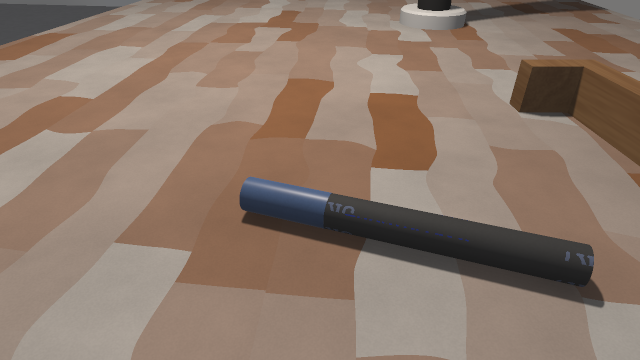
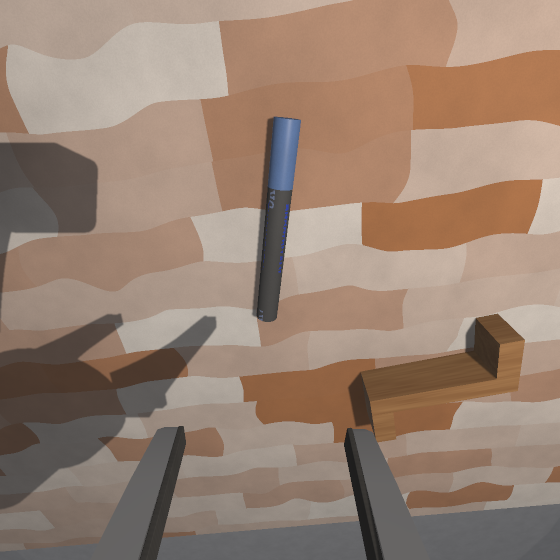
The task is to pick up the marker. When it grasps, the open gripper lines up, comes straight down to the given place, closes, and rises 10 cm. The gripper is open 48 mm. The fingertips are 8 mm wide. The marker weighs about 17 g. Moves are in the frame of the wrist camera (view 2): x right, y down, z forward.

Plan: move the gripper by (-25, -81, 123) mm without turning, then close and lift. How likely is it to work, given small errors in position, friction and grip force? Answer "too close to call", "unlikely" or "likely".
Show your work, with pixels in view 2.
Open fingertips: (199, 228) and (272, 230)
Their height above the table: 12 mm
Way in: a finger hits the marker at (275, 237).
Answer: unlikely
